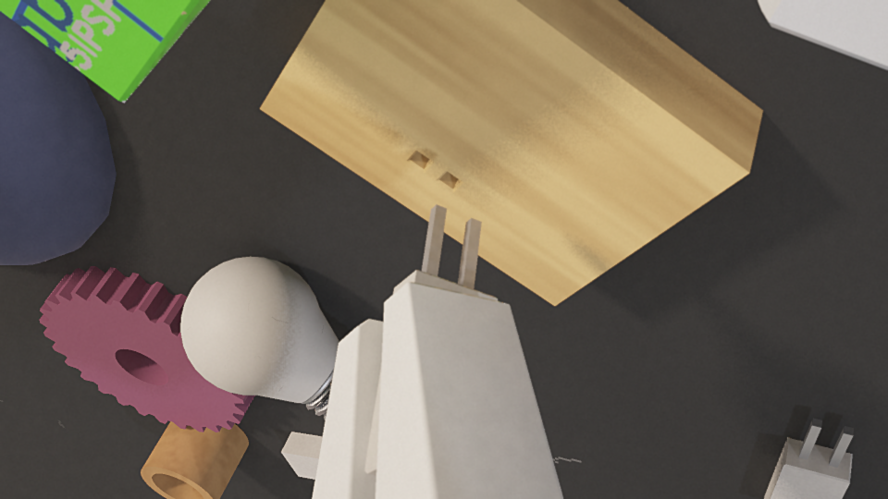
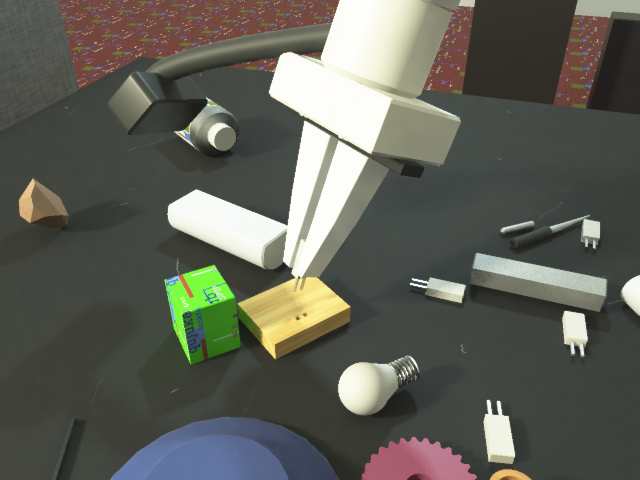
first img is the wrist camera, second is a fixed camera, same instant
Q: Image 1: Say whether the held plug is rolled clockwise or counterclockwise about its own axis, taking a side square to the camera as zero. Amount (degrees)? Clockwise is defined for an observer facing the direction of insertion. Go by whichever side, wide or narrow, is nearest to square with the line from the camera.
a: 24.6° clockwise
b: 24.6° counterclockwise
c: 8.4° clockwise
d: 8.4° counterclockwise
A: a
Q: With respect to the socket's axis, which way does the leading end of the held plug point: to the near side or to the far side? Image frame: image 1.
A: near side
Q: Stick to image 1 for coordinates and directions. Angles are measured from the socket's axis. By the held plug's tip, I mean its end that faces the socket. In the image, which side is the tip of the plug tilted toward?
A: Left
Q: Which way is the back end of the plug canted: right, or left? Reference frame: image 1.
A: It's canted right.
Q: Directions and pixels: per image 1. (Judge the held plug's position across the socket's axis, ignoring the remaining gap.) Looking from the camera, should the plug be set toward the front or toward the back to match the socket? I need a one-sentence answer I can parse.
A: It should be set toward the back.
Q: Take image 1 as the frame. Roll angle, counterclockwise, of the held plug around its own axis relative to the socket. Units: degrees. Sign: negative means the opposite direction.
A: -0.4
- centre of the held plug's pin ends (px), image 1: [456, 215]
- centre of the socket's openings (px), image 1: [434, 171]
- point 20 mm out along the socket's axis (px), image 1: [382, 276]
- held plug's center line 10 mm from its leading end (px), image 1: [447, 285]
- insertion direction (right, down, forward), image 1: [0.33, -0.72, 0.60]
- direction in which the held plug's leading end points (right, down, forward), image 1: [0.12, -0.87, 0.48]
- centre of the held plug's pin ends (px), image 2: [297, 290]
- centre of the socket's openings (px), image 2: [301, 316]
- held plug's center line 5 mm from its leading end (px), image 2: [299, 283]
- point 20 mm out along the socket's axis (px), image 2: [301, 290]
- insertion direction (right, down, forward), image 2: [0.00, 0.82, 0.57]
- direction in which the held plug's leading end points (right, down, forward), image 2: [-0.26, 0.85, 0.45]
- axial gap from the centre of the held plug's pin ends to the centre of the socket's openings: 12.0 mm
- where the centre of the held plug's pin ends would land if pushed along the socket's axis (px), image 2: [297, 306]
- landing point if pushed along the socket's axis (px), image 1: [485, 152]
